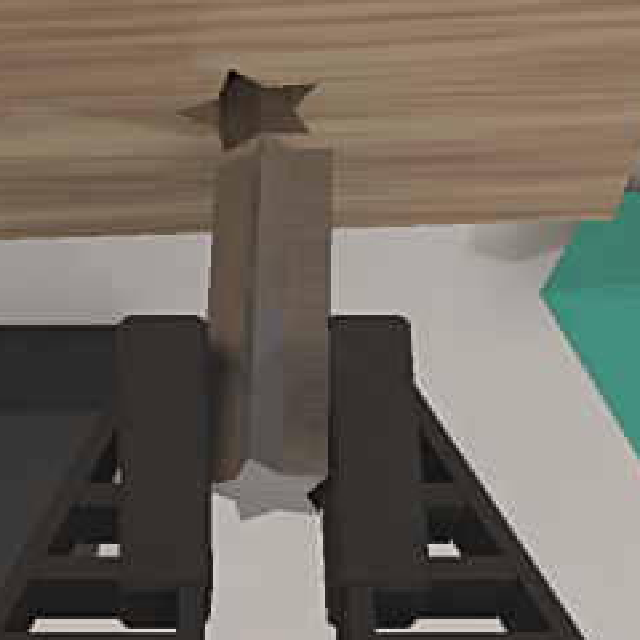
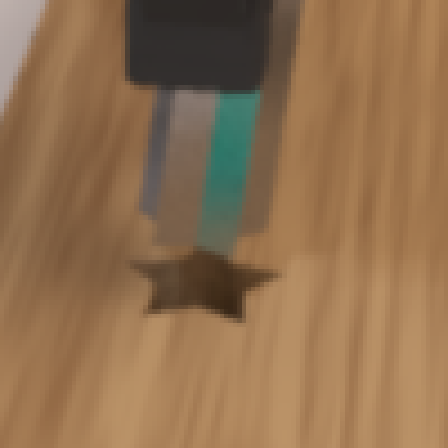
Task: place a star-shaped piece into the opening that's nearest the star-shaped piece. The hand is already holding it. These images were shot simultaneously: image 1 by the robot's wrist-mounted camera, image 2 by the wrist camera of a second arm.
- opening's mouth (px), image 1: x=251, y=112
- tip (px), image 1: x=278, y=169
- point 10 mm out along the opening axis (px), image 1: x=259, y=217
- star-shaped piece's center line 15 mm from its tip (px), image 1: x=273, y=325
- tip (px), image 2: x=200, y=229
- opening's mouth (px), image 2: x=202, y=280
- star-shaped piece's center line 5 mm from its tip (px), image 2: x=209, y=167
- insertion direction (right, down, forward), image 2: [-0.07, 0.90, 0.44]
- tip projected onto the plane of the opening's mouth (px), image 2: x=198, y=293
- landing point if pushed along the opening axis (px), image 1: x=273, y=112
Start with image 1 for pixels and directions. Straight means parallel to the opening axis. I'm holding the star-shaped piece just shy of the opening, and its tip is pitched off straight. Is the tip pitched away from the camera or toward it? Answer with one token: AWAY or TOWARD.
AWAY
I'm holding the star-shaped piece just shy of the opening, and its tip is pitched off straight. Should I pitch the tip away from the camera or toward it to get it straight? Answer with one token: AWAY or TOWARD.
TOWARD
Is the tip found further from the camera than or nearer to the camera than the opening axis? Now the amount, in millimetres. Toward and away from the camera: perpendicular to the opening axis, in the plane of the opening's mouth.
0.2 mm further
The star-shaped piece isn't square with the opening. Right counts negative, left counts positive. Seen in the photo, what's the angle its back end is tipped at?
6°
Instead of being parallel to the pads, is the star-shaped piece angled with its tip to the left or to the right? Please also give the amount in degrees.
4° right
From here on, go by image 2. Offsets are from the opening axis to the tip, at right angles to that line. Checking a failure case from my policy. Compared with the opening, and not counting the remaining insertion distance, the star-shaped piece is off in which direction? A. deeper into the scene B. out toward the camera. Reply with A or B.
B
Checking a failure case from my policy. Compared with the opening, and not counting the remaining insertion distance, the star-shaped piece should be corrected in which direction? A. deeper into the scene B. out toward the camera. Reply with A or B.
A
